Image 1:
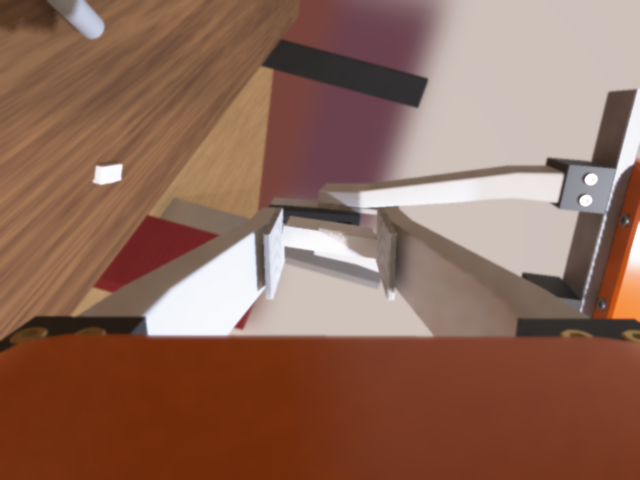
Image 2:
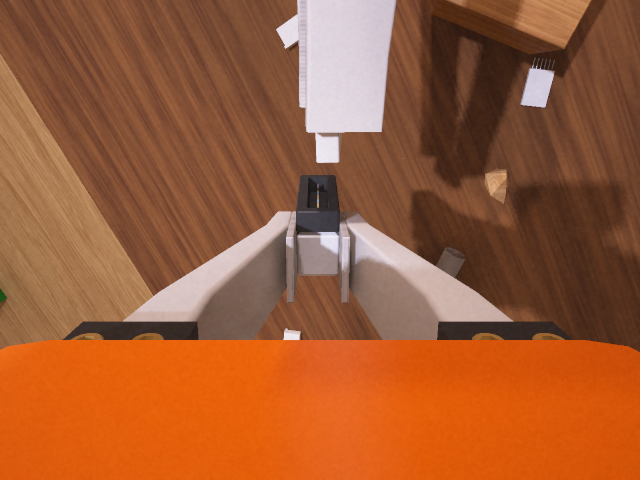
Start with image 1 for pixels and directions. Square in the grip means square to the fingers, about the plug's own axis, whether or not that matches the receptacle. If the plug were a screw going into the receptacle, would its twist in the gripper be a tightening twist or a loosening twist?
It would be a tightening twist of 9 degrees.

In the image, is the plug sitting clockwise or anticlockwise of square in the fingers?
clockwise

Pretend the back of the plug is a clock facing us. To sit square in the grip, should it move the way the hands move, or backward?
It should move backward, 9°.

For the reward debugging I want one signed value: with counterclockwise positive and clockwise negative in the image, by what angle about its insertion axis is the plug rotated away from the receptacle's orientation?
-4°

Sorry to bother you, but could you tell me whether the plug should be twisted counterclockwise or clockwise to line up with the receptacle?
Counterclockwise

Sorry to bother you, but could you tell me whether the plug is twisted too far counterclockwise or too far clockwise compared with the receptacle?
Clockwise

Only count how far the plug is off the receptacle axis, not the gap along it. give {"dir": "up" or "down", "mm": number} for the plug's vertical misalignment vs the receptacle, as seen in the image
{"dir": "up", "mm": 4}

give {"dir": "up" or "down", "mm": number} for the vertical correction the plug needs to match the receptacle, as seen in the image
{"dir": "down", "mm": 4}

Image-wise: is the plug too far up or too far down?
Too far up

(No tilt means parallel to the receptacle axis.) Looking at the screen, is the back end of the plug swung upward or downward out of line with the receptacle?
downward

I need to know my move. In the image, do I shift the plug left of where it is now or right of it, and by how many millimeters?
Left of it, 7 mm
